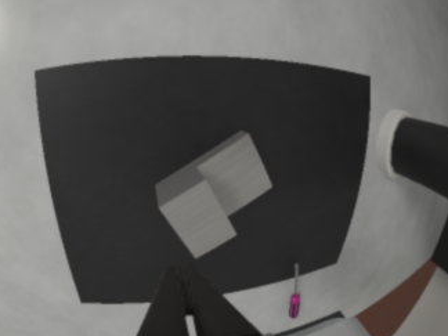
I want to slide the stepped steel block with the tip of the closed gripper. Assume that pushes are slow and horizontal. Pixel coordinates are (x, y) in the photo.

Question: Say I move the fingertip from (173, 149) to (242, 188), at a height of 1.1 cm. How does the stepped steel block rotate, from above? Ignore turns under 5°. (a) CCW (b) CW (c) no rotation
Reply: b
